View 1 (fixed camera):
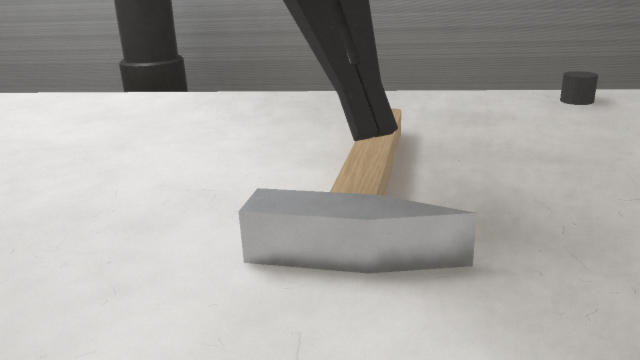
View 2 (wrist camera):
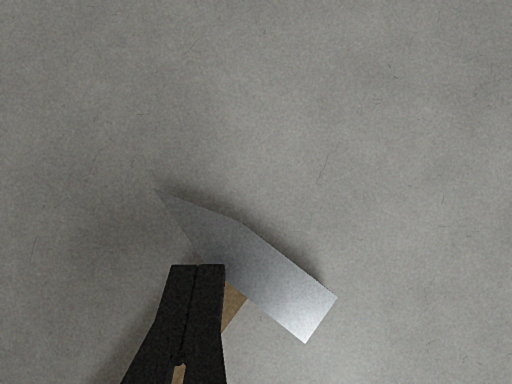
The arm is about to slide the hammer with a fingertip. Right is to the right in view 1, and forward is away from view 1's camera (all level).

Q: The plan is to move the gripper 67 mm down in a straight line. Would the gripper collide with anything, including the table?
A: Yes.
